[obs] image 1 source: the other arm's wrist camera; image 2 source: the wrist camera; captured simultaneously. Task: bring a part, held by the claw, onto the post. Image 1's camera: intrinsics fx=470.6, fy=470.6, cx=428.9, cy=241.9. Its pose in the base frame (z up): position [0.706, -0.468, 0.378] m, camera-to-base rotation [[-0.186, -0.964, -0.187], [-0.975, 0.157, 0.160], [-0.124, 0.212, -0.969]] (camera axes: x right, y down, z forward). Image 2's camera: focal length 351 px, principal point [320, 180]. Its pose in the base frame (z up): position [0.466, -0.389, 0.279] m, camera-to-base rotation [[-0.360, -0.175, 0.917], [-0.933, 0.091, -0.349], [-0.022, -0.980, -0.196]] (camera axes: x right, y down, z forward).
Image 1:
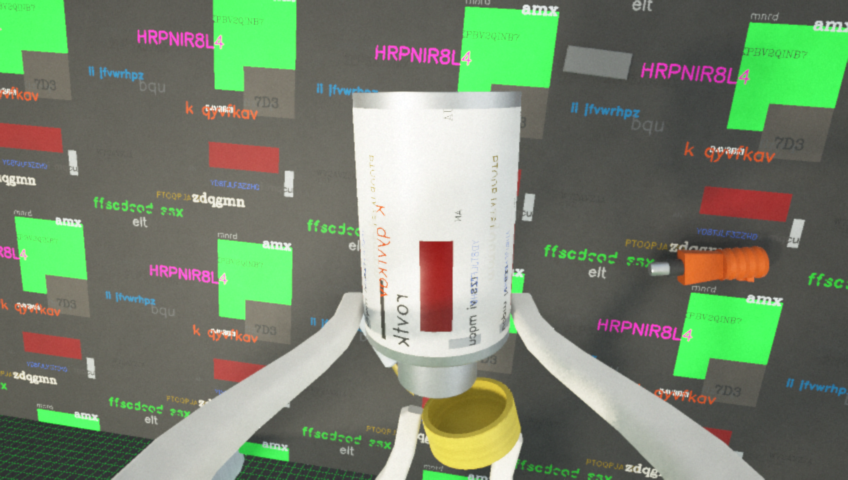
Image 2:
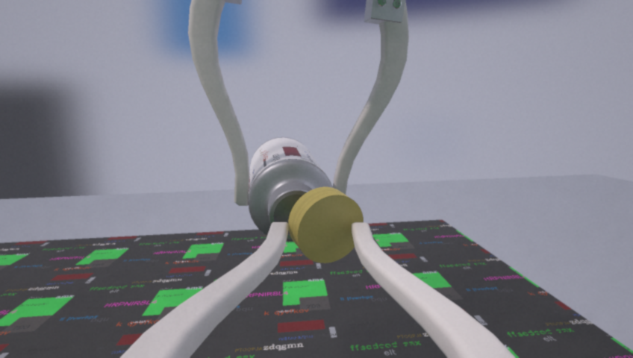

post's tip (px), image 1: [437, 374]
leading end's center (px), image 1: [466, 405]
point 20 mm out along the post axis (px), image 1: [437, 422]
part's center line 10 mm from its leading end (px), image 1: [473, 428]
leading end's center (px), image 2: [320, 219]
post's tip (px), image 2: [296, 215]
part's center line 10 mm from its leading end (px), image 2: [329, 227]
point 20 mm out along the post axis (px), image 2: [301, 232]
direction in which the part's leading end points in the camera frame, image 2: [-0.41, -0.28, 0.87]
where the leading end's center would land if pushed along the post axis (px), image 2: [317, 211]
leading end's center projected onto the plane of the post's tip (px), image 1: [467, 379]
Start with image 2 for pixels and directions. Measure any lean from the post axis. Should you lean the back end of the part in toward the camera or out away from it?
toward
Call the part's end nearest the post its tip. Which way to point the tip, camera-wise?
Away from the camera.
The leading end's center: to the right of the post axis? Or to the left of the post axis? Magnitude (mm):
10.5 mm right
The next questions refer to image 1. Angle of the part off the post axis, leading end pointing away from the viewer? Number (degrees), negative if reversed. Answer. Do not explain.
0.1
